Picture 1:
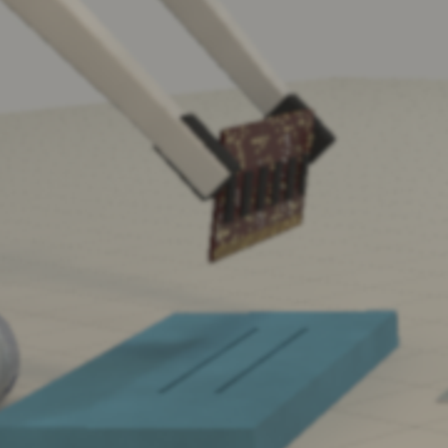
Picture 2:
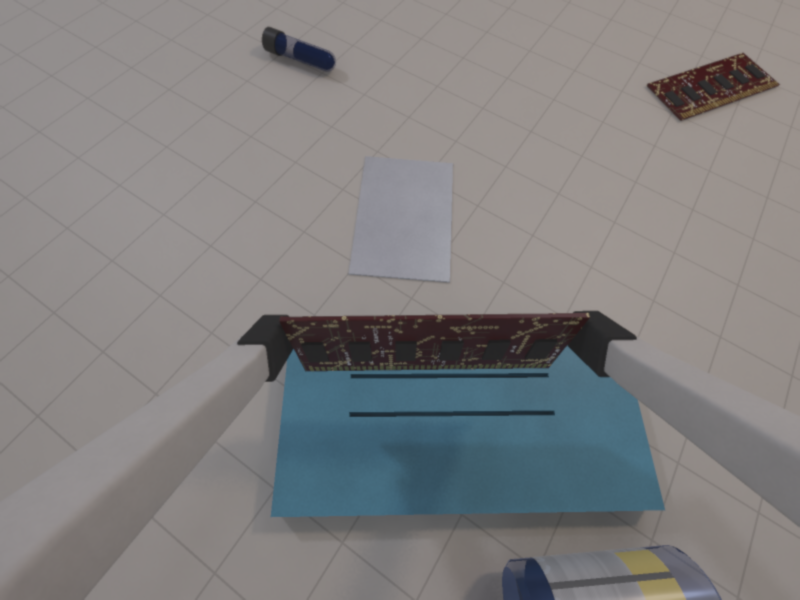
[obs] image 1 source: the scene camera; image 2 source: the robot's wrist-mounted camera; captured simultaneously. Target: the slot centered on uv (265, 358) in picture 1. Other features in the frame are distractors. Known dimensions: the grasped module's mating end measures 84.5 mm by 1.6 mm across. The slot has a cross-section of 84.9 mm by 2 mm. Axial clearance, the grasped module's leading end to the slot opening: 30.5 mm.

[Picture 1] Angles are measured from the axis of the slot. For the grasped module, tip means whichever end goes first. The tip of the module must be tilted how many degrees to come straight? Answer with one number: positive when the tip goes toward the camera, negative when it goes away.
+2°
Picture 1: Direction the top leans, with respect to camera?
Toward the camera.
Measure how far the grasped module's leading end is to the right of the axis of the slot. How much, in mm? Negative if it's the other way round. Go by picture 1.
1
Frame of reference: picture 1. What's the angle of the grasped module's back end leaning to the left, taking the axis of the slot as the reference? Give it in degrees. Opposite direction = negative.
-10
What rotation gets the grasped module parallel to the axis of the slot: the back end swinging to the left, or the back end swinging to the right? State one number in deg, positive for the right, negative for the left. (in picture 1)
-10
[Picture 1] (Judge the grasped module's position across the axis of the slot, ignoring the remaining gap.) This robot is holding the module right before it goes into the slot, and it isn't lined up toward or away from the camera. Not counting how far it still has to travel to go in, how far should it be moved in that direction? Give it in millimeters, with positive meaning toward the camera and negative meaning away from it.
+13 mm
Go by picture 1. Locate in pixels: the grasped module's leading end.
(258, 242)
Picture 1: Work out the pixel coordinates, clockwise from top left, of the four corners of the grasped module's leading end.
(209, 261), (295, 225), (300, 225), (215, 262)
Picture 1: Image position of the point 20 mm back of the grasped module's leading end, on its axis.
(265, 171)
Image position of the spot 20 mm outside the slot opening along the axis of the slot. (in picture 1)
(259, 287)
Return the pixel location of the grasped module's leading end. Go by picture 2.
(427, 367)
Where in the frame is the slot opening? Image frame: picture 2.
(450, 375)
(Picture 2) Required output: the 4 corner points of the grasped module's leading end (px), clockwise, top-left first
(311, 367), (541, 364), (542, 368), (311, 371)
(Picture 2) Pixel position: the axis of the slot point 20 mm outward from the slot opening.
(458, 364)
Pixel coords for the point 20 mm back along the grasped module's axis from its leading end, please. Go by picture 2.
(431, 341)
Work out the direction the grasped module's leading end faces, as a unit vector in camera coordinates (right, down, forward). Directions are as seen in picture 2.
[0.00, 0.55, 0.84]
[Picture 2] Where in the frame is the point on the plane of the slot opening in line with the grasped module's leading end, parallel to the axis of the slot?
(420, 384)
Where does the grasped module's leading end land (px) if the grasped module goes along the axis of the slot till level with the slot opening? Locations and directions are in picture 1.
(266, 348)
